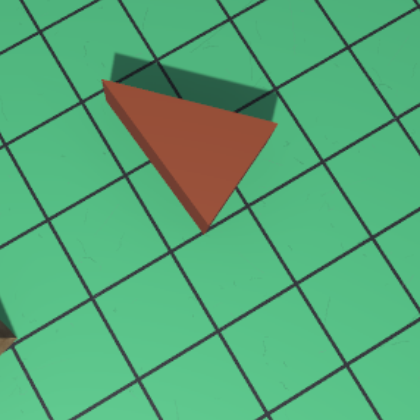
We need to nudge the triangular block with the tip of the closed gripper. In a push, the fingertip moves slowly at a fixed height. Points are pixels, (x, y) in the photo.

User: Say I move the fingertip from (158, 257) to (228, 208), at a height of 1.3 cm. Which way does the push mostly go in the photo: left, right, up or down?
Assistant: right

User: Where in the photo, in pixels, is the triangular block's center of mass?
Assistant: (193, 150)

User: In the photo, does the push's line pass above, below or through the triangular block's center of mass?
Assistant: Below it

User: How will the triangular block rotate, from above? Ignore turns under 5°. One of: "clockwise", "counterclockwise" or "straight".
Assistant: counterclockwise
